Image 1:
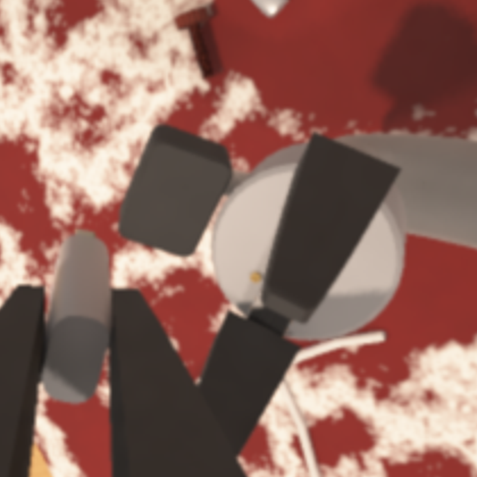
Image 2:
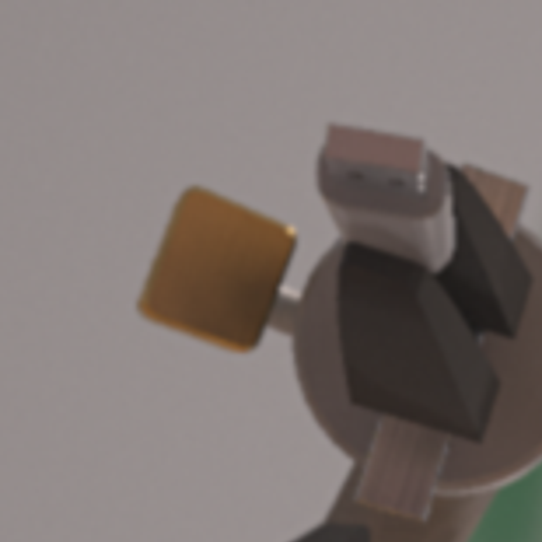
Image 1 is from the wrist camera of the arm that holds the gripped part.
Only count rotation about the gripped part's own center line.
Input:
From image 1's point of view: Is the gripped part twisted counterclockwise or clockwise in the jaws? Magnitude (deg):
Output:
10° clockwise
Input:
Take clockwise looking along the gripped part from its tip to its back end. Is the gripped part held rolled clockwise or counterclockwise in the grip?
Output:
counterclockwise
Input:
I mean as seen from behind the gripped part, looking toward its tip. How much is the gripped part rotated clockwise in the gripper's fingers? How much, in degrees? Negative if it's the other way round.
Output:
10
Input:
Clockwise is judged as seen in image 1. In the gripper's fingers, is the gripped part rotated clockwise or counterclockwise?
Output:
clockwise
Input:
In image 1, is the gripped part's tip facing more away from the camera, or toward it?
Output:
away
